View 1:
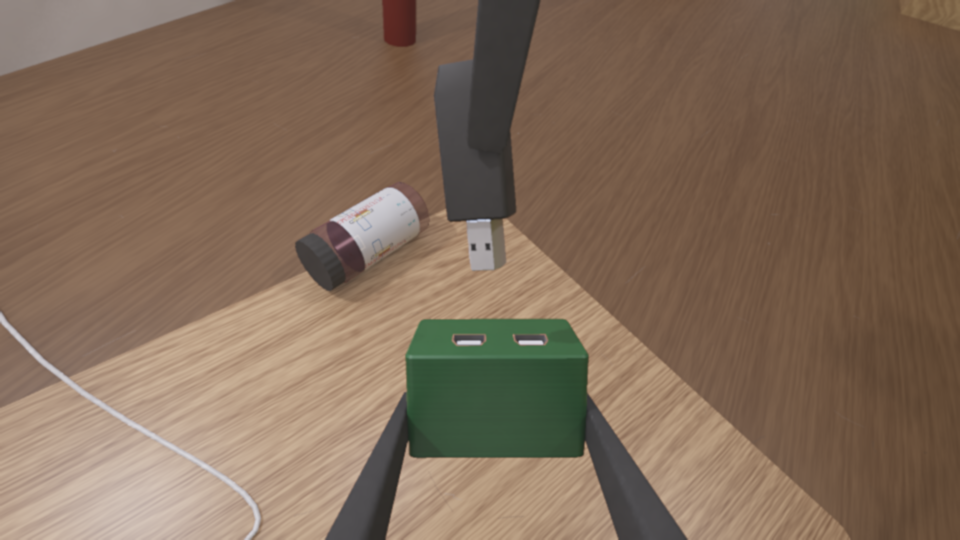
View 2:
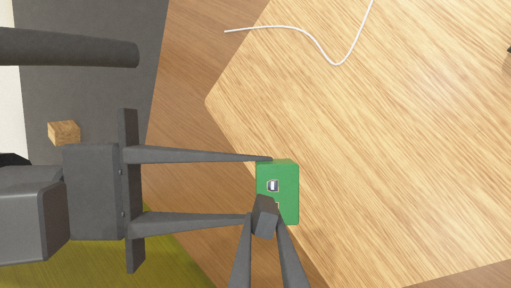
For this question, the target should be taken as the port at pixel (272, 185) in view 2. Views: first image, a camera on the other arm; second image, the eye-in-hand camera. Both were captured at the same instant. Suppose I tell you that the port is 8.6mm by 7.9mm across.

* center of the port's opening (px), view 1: (469, 339)
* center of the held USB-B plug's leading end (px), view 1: (487, 267)
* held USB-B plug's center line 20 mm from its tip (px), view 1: (479, 184)
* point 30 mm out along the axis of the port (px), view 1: (468, 230)
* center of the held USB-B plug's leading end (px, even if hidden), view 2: (261, 202)
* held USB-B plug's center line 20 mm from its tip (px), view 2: (263, 210)
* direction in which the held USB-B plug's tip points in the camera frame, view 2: [-0.03, 0.00, 1.00]
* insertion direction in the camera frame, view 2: [-0.04, -0.08, 1.00]
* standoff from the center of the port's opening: 22.2 mm
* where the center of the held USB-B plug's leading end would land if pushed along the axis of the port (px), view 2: (259, 192)
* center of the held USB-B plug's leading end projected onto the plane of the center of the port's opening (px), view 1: (487, 353)
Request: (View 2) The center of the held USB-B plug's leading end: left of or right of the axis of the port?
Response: left
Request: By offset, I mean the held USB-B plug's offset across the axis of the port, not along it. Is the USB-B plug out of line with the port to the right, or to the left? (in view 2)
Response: left
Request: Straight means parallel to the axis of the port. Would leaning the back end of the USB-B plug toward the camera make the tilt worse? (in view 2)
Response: Yes
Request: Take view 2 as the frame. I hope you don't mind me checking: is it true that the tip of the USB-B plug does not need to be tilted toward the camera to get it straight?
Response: No
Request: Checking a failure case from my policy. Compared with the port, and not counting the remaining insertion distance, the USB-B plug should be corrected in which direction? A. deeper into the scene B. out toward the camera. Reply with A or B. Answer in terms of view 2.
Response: B
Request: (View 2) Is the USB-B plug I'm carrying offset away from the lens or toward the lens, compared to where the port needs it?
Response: It's offset away from the lens.
